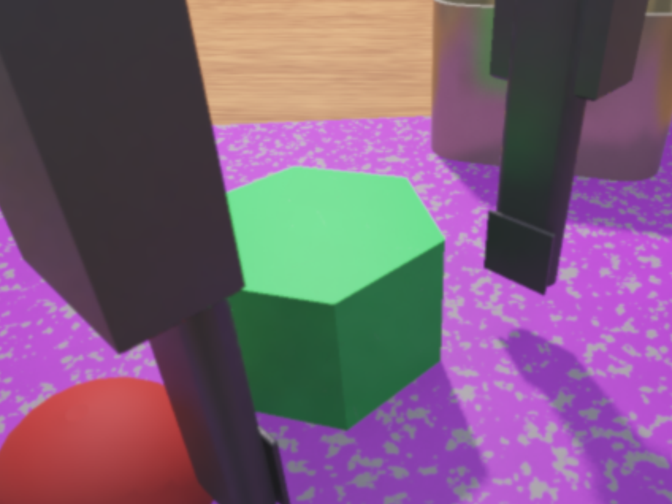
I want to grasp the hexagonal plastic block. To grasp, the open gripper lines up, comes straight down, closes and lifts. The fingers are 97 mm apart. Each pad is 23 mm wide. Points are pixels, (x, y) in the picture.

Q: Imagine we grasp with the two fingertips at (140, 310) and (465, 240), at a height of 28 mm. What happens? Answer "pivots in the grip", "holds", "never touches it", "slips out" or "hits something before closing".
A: holds
